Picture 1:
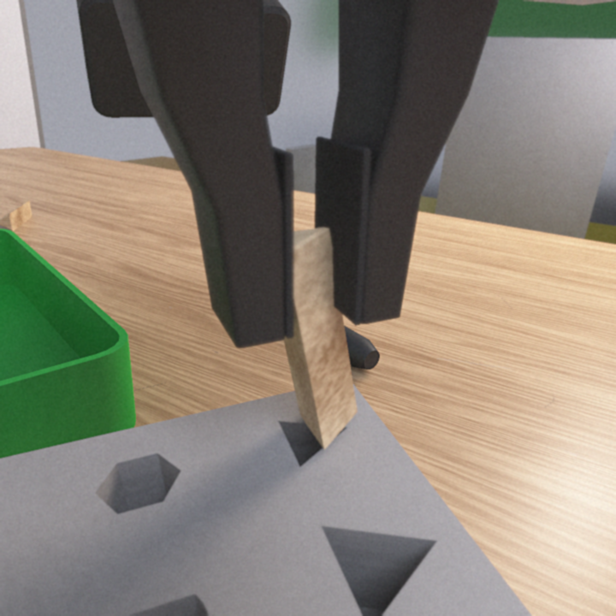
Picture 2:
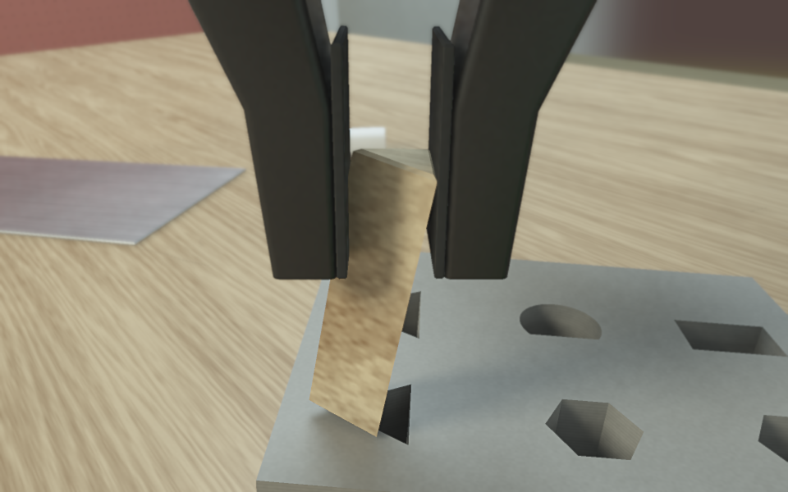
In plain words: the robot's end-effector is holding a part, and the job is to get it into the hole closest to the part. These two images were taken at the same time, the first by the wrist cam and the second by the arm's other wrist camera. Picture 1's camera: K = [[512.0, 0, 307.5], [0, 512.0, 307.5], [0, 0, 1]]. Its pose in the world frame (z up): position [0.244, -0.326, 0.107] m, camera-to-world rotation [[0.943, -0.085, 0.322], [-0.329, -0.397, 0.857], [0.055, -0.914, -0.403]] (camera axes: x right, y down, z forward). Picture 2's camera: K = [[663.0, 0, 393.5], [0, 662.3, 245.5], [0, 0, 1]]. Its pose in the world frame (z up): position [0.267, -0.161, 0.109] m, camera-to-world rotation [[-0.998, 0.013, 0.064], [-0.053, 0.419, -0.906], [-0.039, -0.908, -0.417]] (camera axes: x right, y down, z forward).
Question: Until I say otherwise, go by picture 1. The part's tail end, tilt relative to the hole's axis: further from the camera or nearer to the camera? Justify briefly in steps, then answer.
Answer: If it were straight, the part would be seen about 51° from end-on
It's seen about 49° from end-on
Its tail end leans 51 - 49 = 2° nearer to the camera, so its leading end points further from the camera
Answer: Nearer
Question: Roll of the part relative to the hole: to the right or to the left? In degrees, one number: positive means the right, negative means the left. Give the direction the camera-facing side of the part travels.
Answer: +4
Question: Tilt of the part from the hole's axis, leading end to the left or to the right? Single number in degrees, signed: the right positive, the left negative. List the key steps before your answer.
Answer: Leading end at (327, 426)
30 mm back along its center line: (303, 301)
If it were straight, that would be at (324, 296)
The difference has a component of 20.9 px to the left
At about 5.44 px/mm, that's 20.9 / 5.44 = 3.8 mm
Its tail end leans asin(3.8 / 30) = 7° that way, so its leading end points to the right
Answer: +7
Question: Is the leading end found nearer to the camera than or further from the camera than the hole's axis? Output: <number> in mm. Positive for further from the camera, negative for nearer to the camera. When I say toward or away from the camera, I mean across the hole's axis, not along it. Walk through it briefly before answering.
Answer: Picture 1: leading end at (327, 426), hole at (308, 437)
Picture 2: leading end at (353, 408), hole at (382, 410)
Let g be the gap along the axis, d the offset away from picture 1's camera, and s the offset to the right in picture 1
s ≈ 4.0 mm
In picture 1 it looks 2.0 mm out along the axis: 0.77 g + 0.64 d - 0.02 s = 2.0
In picture 2 it looks 0.0 mm out along the axis: 0.78 g - 0.59 d + 0.22 s = 0.0
Solving: g = 0.7 mm, d = 2.4 mm
Answer: +2.4
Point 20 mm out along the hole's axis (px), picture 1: (304, 353)
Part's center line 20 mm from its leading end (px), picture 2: (376, 302)
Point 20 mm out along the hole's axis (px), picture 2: (389, 302)
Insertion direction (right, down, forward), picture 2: [-0.06, 0.90, 0.42]
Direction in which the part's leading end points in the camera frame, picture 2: [-0.19, 0.88, 0.42]
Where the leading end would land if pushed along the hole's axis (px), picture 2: (353, 412)
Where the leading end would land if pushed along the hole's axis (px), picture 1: (327, 429)
